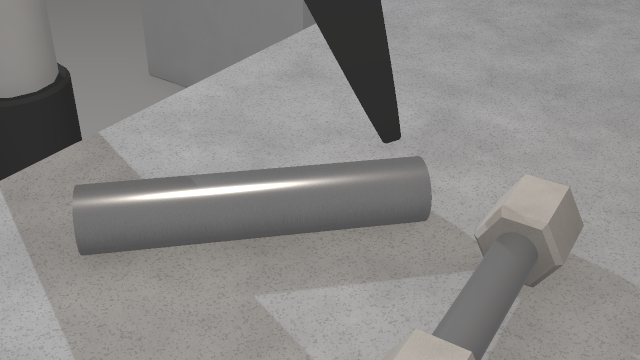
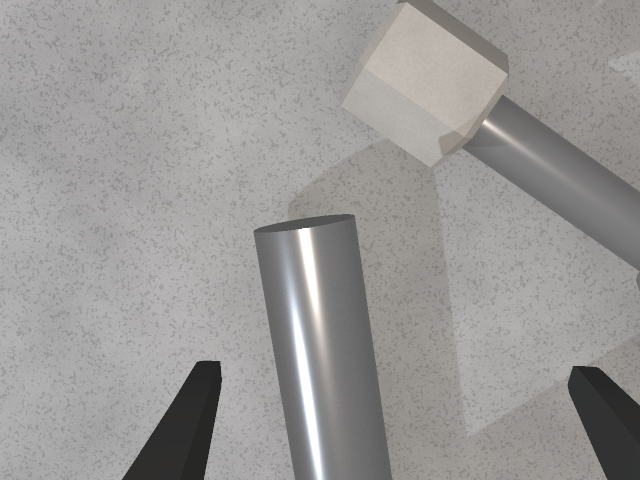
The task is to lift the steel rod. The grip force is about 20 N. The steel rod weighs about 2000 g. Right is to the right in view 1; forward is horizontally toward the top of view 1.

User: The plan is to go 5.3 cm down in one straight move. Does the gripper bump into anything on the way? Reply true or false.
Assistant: false
